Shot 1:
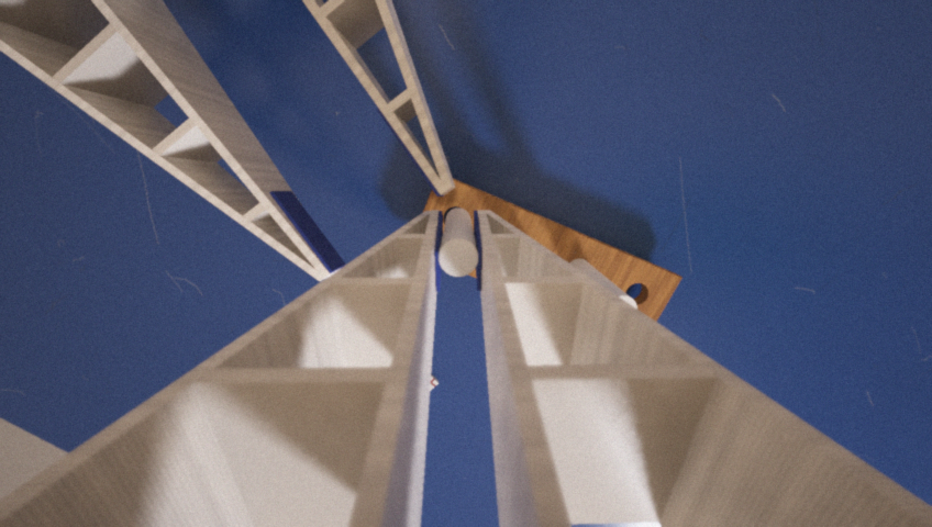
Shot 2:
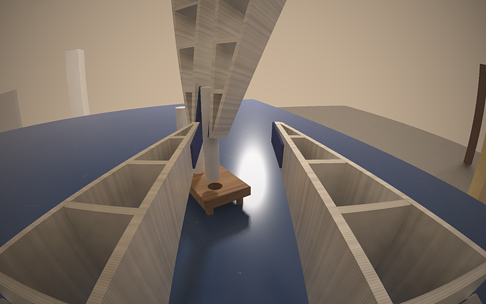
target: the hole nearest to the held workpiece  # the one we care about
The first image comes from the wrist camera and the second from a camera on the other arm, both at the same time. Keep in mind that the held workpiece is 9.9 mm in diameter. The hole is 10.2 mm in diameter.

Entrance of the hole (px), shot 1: (455, 219)
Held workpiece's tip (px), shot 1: (458, 220)
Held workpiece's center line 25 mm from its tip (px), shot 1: (458, 232)
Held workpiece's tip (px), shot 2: (213, 178)
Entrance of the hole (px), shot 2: (215, 186)
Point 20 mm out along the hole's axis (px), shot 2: (213, 158)
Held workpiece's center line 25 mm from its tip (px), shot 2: (210, 143)
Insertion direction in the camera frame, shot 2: [0.01, 0.93, 0.36]
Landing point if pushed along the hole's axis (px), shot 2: (213, 185)
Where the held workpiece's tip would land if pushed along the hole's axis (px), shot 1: (458, 218)
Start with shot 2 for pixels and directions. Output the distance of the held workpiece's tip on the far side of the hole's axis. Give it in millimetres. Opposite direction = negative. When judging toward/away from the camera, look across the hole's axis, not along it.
0.5
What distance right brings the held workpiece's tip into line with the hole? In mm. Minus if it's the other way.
1.1
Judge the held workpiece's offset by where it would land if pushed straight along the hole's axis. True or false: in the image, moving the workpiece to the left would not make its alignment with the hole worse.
False
